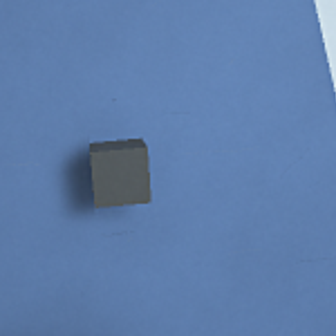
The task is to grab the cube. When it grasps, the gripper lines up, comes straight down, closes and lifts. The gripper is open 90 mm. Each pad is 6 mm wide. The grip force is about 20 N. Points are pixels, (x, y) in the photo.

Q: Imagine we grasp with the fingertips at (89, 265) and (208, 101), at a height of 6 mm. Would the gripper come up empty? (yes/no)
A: yes
